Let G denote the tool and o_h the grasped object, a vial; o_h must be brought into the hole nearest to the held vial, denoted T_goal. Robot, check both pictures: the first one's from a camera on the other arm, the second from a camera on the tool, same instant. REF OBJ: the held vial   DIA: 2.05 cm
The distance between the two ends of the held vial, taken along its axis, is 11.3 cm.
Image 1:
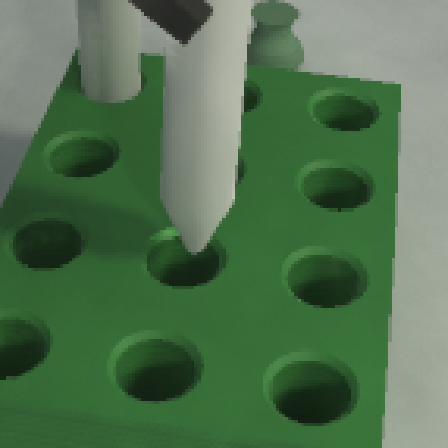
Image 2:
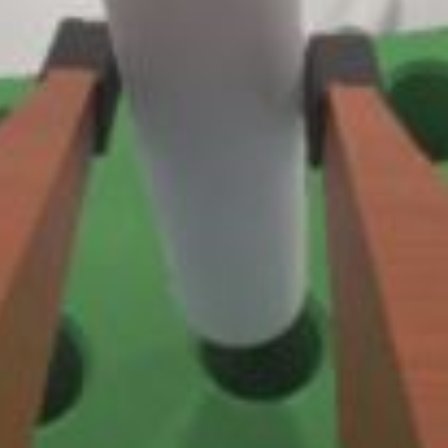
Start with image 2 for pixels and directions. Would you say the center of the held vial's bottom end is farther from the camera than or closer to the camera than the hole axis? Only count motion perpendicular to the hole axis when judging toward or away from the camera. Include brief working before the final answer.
Image 2: tip at [245, 326], hole at [262, 342]
Image 1: tip at [193, 247], hole at [183, 256]
Let g be the gap along the axis, d the offset away from image 2's camera, and s the offset to the right in image 2
s ≈ -3.4 mm
In image 2 it looks 2.0 mm out along the axis: 0.35 g + 0.94 d + 0.02 s = 2.0
In image 1 it looks 2.7 mm out along the axis: 0.71 g - 0.35 d - 0.61 s = 2.7
Solving: g = 1.7 mm, d = 1.6 mm
Final answer: farther

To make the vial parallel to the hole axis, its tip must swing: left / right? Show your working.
Tip at [245, 326]
50 mm back along its center line: [228, 196]
If it were straight, that would be at [267, 196]
The difference has a component of 37.8 px left
At about 7.48 px/mm, that's 37.8 / 7.48 = 5.1 mm
Its rear end leans asin(5.1 / 50) = 6° that way, so its tip points right
Final answer: left

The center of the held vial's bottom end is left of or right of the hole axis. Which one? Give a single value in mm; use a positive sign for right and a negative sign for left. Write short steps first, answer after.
Tip at [245, 326], hole at [262, 342]
Gap along the axis ≈ 1.7 mm
Pushed straight in, it lands at [244, 330]
Its miss has a component of 19.9 px left
Scale that way ≈ 5.89 px/mm
Offset = 19.9 / 5.89 = 3.4 mm
Final answer: -3.4
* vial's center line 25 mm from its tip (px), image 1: [198, 176]
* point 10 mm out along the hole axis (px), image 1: [183, 231]
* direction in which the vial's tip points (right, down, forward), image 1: [-0.07, 0.74, 0.67]
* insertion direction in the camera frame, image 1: [-0.03, 0.67, 0.74]
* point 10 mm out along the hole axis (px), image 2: [266, 321]
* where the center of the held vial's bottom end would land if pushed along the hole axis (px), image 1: [193, 251]

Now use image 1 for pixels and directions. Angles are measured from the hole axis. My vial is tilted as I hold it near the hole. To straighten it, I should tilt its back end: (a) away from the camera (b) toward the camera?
b

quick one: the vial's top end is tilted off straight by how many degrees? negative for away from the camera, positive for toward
-6°
